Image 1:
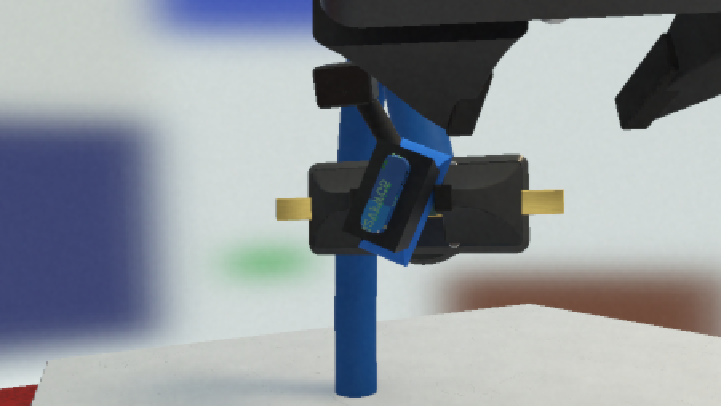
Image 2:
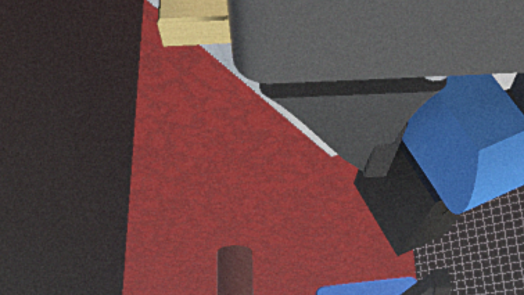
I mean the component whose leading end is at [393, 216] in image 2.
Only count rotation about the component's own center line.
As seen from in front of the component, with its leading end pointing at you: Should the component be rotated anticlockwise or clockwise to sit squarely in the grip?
anticlockwise
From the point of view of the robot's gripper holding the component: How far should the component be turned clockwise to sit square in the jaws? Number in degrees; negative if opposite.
24
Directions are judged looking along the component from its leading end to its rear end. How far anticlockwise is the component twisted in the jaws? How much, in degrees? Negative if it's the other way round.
-24
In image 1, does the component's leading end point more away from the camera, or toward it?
toward
